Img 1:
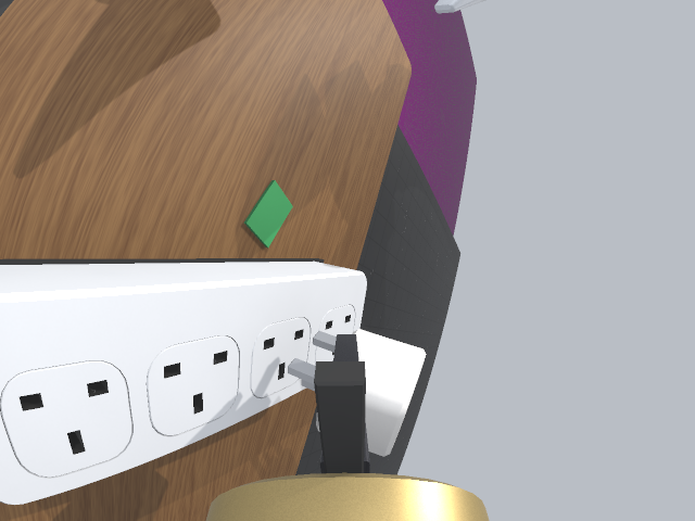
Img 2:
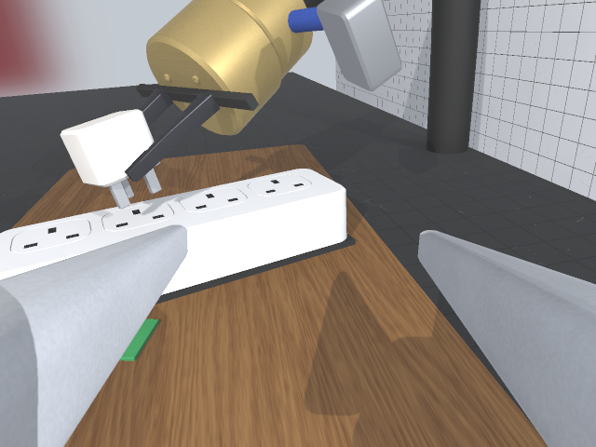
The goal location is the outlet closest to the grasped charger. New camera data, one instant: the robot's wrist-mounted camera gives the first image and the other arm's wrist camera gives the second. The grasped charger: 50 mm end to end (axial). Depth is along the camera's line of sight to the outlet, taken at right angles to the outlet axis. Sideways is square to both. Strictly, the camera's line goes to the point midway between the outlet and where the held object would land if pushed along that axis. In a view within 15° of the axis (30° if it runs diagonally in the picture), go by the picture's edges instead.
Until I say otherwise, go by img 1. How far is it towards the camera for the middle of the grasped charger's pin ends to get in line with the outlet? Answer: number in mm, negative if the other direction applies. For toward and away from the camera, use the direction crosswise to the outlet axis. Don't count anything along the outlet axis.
-0.2
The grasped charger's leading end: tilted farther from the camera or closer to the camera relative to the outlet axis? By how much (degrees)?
Closer, 11 degrees
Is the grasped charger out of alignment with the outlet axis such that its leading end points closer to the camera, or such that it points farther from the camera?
Closer
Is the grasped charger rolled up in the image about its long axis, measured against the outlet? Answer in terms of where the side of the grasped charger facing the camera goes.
No
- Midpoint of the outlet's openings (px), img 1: (282, 357)
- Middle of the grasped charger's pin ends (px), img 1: (303, 365)
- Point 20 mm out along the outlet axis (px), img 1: (317, 371)
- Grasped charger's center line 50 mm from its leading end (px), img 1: (408, 404)
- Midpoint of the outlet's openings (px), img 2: (138, 215)
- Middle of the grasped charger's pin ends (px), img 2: (134, 197)
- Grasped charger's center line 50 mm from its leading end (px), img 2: (100, 120)
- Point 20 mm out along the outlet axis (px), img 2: (131, 186)
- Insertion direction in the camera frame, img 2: [0.06, 0.91, 0.42]
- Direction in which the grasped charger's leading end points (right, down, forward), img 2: [0.25, 0.88, 0.40]
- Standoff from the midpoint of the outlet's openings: 12.3 mm
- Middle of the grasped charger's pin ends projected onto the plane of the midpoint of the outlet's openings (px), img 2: (138, 215)
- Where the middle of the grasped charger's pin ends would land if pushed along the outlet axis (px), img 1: (282, 357)
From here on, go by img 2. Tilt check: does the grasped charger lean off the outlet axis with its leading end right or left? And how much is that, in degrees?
Right, 10 degrees
